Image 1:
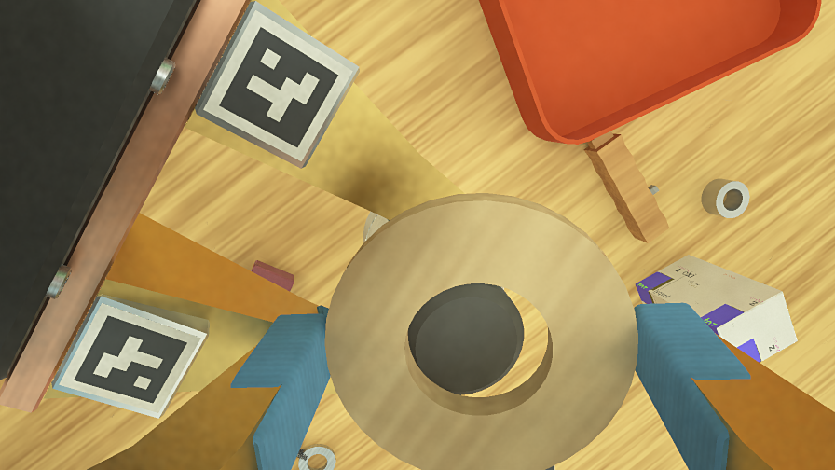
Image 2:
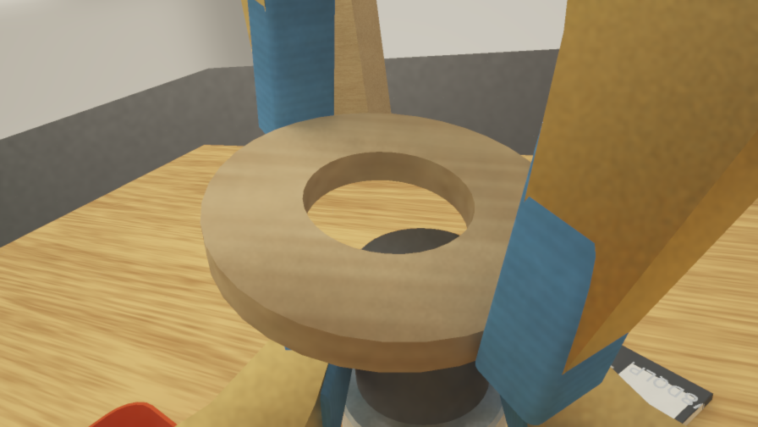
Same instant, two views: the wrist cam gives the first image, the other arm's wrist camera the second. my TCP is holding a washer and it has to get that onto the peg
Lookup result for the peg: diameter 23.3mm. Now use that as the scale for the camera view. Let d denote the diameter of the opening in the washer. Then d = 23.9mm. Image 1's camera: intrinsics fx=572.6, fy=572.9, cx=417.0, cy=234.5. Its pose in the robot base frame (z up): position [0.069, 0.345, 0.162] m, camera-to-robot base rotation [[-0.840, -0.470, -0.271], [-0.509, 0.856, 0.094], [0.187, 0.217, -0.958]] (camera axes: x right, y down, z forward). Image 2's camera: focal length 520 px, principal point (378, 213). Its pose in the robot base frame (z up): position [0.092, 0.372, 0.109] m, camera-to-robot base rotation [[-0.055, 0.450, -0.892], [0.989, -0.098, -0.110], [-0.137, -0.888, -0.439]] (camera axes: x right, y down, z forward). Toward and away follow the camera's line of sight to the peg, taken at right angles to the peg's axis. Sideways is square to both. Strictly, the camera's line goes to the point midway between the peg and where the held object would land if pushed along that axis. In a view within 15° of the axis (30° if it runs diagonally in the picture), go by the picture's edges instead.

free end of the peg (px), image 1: (466, 345)
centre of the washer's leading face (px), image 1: (477, 336)
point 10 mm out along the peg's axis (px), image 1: (480, 373)
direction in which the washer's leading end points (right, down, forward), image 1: [0.08, -0.30, 0.95]
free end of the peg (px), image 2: (419, 257)
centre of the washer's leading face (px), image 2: (386, 226)
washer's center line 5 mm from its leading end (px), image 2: (388, 198)
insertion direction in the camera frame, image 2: [0.06, 0.89, 0.45]
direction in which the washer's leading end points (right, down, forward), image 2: [-0.06, 0.79, 0.61]
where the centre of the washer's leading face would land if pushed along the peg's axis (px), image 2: (388, 267)
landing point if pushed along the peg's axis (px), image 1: (467, 318)

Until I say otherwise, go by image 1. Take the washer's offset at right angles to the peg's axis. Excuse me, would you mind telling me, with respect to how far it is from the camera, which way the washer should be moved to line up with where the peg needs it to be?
Farther from the camera

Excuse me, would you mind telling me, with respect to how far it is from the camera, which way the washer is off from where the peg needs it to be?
Too near the camera

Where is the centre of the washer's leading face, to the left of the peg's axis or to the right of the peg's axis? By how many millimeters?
2 mm right

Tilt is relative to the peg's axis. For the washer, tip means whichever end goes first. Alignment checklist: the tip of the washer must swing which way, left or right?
left

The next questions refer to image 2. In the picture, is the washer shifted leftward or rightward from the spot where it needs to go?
It's shifted leftward.

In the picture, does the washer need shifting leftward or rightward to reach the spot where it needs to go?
It needs shifting rightward.
